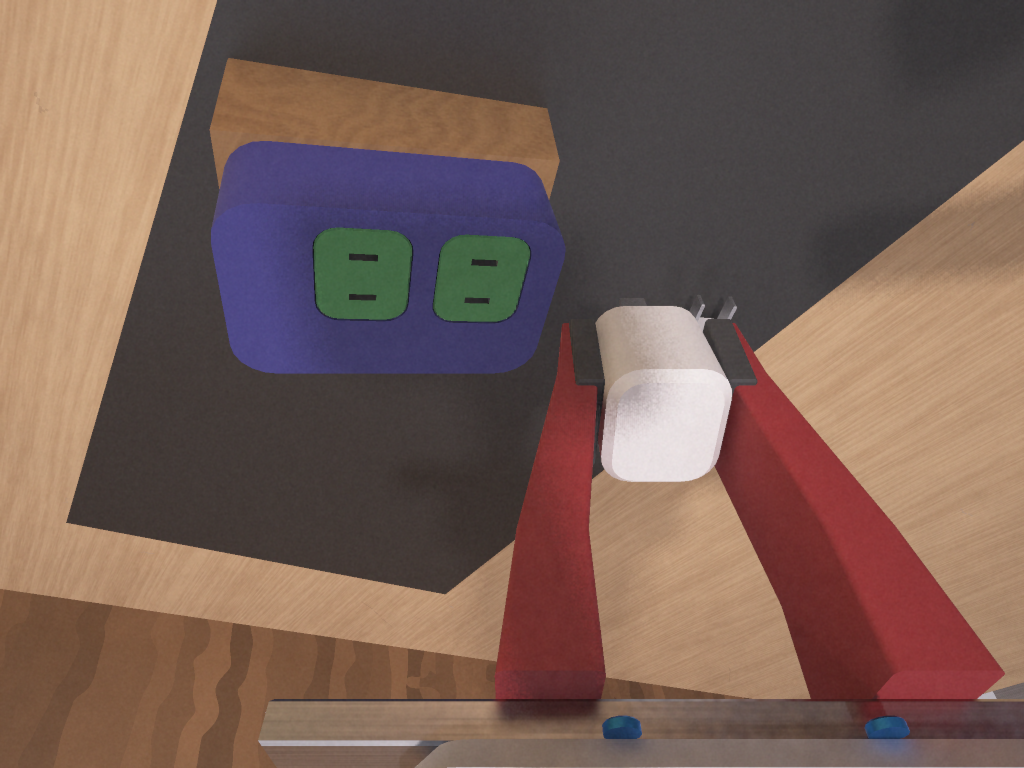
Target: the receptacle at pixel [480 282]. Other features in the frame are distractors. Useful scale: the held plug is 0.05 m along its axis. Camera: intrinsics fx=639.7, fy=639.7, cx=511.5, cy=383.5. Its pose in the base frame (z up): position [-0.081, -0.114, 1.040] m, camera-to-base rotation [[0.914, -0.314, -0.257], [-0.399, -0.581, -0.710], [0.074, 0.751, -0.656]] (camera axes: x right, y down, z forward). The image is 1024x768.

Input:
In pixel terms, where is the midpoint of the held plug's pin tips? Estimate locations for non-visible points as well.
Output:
(628, 321)
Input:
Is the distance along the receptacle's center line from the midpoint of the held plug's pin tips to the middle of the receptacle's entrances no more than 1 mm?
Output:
no
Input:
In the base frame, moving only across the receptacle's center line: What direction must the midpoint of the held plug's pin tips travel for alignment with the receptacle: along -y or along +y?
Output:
+y
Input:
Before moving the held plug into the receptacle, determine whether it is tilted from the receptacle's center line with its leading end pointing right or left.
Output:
right
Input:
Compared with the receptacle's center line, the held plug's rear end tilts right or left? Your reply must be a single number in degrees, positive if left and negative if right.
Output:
4
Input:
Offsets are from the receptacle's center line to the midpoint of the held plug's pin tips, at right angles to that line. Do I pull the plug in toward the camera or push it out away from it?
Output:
Pull it in toward the camera, 19.6 mm.
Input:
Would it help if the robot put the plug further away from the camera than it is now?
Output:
No
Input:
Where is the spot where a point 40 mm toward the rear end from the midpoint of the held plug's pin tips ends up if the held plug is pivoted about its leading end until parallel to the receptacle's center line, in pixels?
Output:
(679, 443)
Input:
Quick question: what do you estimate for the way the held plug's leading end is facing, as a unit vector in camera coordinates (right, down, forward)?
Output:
[0.00, -0.54, 0.84]
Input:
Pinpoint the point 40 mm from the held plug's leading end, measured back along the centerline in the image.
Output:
(657, 407)
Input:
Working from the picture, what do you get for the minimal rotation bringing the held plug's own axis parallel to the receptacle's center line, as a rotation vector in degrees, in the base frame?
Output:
[20, 2, -2]
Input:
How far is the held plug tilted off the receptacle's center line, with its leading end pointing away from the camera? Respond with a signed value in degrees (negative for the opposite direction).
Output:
19
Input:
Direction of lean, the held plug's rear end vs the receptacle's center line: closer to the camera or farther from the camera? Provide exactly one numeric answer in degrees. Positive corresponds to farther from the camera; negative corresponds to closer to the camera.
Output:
-19
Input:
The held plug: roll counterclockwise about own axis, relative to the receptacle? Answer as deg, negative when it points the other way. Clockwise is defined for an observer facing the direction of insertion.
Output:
10
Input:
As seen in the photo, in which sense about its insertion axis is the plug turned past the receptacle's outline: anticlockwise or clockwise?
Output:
anticlockwise
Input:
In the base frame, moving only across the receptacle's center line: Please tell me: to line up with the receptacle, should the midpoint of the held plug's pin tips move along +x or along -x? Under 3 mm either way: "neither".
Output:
-x
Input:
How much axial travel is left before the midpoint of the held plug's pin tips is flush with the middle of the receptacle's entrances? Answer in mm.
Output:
11.4 mm
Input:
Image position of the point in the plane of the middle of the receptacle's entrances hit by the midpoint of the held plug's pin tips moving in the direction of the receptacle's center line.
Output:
(616, 293)
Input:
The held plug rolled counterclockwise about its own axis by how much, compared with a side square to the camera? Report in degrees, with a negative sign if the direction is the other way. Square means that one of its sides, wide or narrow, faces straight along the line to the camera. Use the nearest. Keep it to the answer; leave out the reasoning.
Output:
-22
